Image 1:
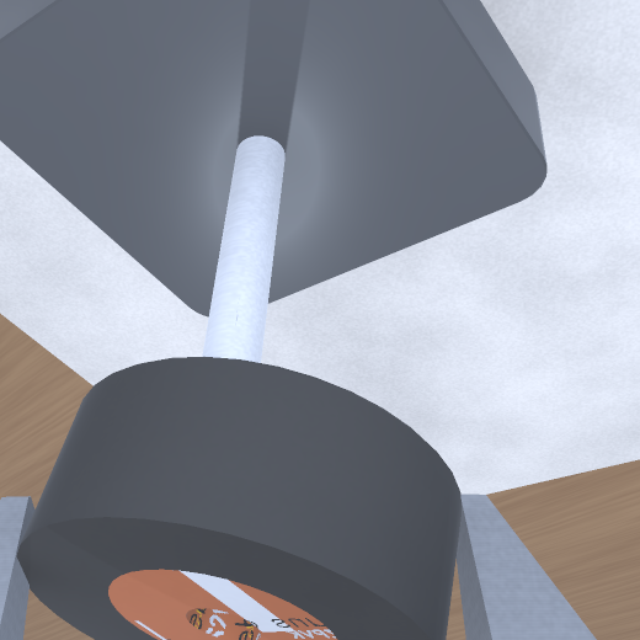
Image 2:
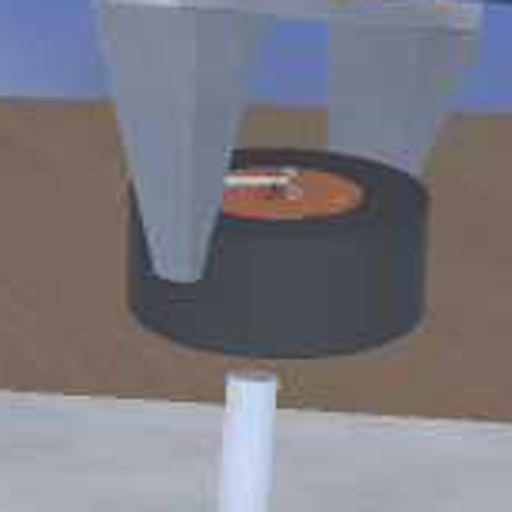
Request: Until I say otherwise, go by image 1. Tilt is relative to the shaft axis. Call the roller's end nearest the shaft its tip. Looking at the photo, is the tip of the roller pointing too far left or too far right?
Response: It's pointing too far right.
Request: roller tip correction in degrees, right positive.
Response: -8
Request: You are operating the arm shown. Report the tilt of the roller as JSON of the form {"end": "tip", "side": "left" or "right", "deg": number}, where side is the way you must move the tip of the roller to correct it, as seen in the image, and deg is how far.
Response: {"end": "tip", "side": "left", "deg": 8}
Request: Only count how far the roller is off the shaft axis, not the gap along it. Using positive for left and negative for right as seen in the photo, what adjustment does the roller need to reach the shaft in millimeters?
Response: +6.2 mm
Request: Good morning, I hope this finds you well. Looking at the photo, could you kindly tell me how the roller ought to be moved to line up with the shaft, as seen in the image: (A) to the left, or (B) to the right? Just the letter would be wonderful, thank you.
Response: A
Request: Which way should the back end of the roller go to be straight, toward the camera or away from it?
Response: Toward the camera, by 2°.
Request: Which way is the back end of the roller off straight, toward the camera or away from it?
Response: Away from the camera, by 2°.
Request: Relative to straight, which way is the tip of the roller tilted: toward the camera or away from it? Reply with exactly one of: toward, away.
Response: toward
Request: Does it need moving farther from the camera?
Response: Yes.
